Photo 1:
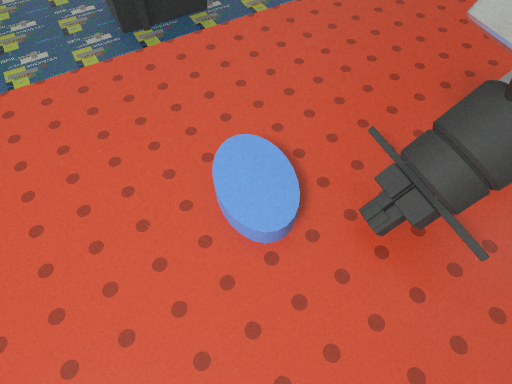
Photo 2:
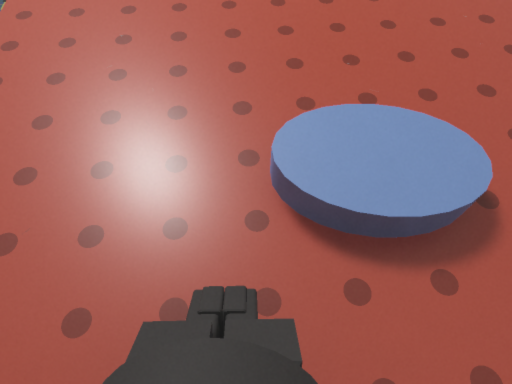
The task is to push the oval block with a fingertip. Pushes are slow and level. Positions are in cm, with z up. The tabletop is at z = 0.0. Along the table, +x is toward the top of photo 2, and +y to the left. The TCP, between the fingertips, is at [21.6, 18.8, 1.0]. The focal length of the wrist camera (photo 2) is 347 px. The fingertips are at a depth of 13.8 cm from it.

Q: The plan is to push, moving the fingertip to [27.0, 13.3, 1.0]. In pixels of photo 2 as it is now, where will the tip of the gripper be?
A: [344, 194]

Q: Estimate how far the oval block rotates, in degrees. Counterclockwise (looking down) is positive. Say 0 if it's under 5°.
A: 0
